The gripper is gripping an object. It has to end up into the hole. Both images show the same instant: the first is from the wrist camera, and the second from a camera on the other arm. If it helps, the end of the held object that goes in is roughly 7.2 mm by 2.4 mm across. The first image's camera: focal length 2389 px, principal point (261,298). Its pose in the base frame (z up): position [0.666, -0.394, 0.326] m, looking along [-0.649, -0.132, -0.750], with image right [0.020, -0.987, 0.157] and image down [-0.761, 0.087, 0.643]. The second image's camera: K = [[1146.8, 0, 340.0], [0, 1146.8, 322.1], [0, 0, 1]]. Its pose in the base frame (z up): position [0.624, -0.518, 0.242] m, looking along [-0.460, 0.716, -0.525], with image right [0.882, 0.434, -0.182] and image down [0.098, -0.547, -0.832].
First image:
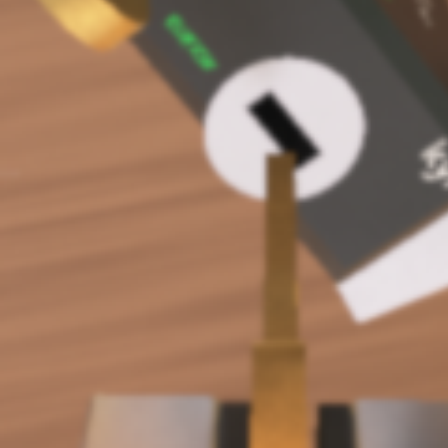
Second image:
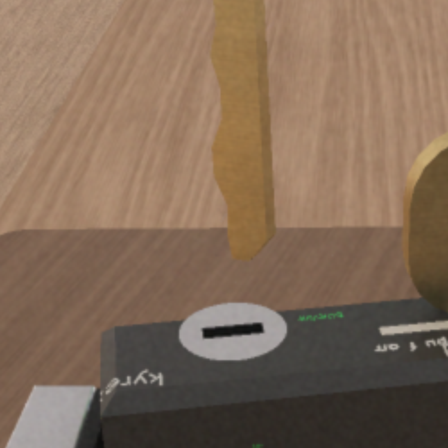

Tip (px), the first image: (280,172)
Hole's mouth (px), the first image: (284,130)
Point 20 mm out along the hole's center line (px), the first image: (306,252)
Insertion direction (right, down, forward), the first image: [-0.08, -0.52, 0.85]
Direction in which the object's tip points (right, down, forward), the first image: [0.00, -0.57, 0.82]
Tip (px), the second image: (245,256)
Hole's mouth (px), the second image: (233,330)
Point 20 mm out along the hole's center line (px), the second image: (223,182)
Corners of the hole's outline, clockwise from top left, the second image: (201,328), (262,322), (264,333), (203,339)
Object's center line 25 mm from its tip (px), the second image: (232,44)
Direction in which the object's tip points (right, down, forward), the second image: [0.02, 0.89, 0.45]
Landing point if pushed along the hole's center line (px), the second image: (249,329)
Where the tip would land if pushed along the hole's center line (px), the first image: (270,113)

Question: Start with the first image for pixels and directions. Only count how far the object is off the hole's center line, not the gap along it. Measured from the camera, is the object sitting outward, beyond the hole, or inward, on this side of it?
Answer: Inward

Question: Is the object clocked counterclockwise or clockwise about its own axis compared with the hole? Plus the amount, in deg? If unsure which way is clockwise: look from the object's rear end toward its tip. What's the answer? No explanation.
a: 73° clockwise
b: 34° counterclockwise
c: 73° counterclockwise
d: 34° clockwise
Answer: d

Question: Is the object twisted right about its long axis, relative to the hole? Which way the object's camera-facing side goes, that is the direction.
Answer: Yes

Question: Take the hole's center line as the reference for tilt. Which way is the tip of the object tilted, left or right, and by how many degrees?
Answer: Right, 5 degrees

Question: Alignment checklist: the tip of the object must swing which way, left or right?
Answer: left

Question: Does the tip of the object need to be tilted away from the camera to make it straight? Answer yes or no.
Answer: yes

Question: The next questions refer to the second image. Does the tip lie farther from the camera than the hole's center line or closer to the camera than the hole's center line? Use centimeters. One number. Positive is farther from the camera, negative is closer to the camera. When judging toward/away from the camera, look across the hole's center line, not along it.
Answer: 0.0
